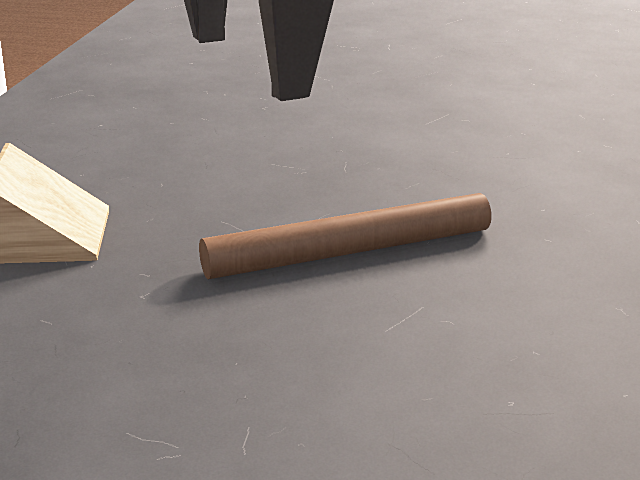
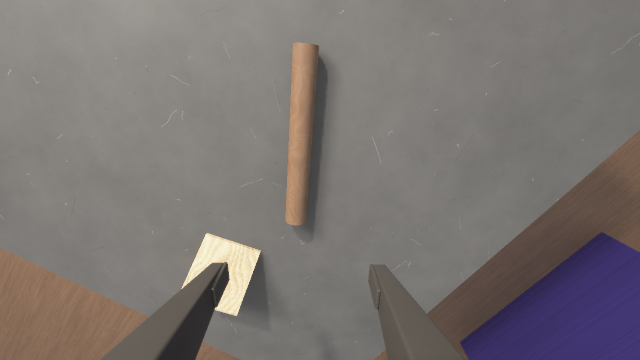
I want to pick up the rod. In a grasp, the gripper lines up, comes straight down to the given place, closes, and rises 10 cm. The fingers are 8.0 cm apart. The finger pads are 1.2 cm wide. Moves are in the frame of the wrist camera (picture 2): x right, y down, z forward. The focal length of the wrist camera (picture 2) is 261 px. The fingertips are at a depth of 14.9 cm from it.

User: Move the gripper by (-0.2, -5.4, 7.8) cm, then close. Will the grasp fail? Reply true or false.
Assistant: false

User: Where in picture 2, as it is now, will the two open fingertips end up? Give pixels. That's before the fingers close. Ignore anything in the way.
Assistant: (257, 177) and (349, 178)

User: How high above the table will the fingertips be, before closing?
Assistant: 0.8 cm

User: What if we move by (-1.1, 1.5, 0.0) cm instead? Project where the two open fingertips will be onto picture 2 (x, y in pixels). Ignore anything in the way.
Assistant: (209, 297) and (349, 298)

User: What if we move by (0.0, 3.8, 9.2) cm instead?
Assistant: (263, 277) and (350, 278)

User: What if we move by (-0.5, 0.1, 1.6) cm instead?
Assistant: (229, 262) and (356, 264)

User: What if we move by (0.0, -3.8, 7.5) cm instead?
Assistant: (259, 196) and (352, 197)
